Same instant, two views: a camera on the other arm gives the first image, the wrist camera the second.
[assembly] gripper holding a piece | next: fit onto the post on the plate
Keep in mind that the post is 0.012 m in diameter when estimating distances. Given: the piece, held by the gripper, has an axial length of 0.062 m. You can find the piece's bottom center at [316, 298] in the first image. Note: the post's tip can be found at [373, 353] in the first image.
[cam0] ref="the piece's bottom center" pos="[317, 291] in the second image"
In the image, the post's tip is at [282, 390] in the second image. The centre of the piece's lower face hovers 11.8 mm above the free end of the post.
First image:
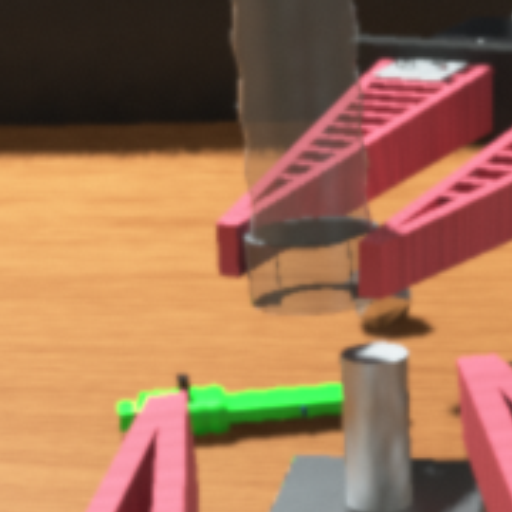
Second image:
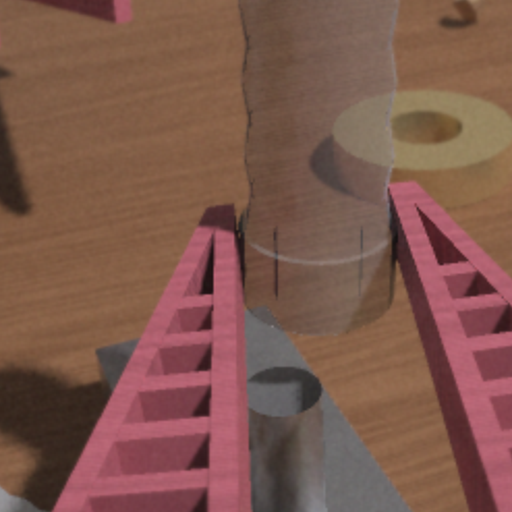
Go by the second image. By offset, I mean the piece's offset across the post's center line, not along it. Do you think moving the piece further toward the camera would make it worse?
No
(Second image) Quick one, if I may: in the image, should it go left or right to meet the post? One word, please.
left
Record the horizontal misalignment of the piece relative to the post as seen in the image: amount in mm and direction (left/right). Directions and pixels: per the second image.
6 mm right
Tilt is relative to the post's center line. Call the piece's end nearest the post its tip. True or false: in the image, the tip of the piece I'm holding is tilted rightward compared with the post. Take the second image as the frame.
False
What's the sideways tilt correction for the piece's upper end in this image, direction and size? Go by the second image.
Left, 2.5°
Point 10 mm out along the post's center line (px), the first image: [371, 299]
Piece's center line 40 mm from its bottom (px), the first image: [297, 69]
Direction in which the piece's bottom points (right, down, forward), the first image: [0.10, 0.97, 0.23]
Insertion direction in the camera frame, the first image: [0.07, 0.96, 0.26]
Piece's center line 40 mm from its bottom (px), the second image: [318, 41]
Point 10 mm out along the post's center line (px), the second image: [278, 337]
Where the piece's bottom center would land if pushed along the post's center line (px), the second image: [320, 353]
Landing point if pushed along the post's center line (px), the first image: [319, 363]
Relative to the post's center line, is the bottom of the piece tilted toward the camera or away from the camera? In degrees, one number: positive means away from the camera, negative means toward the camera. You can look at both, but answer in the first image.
-1.5
